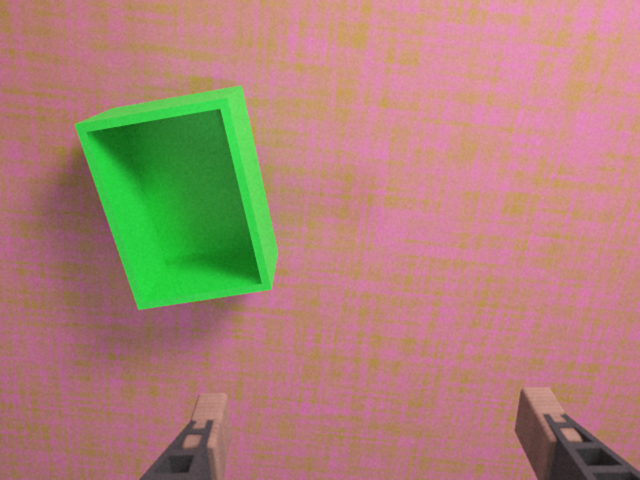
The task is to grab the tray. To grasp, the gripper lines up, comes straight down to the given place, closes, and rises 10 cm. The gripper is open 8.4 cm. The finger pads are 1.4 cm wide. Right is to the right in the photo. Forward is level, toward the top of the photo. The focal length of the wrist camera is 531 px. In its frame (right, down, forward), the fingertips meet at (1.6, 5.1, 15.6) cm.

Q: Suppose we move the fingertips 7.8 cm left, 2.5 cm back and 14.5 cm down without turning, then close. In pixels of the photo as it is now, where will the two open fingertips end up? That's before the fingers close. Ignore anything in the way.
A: (135, 273) and (284, 270)

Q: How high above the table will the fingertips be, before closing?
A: 0.9 cm

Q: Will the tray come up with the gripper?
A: Yes.

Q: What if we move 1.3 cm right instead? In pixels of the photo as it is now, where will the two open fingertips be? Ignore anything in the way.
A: (274, 415) and (561, 409)

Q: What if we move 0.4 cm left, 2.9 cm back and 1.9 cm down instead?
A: (233, 444) and (475, 440)

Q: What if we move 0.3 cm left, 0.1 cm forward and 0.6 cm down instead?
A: (223, 398) and (500, 393)
